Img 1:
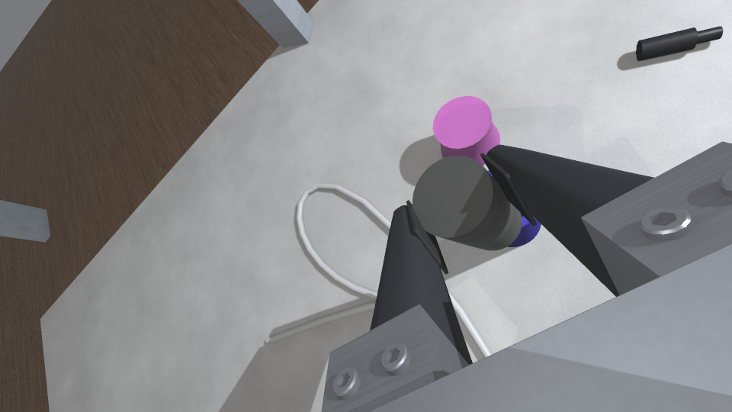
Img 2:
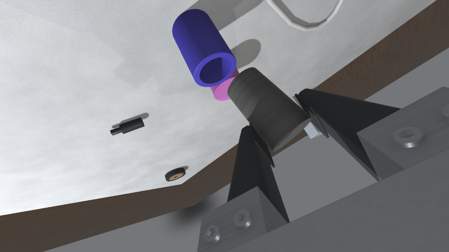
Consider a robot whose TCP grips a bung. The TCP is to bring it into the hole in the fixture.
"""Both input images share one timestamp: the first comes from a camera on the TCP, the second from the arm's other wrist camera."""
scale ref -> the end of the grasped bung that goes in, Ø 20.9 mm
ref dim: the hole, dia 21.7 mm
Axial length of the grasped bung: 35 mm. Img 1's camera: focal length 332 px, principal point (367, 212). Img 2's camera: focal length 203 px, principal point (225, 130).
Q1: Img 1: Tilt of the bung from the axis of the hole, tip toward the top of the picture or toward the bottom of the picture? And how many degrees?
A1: 0°

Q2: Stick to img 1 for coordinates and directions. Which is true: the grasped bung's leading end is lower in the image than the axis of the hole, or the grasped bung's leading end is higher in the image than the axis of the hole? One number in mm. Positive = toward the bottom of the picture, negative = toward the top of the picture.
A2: 17

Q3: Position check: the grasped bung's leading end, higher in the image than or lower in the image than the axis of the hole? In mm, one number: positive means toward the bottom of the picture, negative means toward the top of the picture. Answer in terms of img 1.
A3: 17
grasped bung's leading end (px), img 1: (491, 222)
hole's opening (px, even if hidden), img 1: (504, 197)
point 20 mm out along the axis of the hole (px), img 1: (500, 180)
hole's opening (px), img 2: (215, 71)
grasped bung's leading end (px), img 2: (242, 83)
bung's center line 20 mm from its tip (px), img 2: (269, 111)
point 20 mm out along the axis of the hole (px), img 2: (229, 95)
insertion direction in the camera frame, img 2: [-0.42, -0.83, 0.38]
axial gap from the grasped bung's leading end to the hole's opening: 27 mm
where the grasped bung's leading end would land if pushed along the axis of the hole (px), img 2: (221, 47)
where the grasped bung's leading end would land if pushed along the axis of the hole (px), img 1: (498, 237)
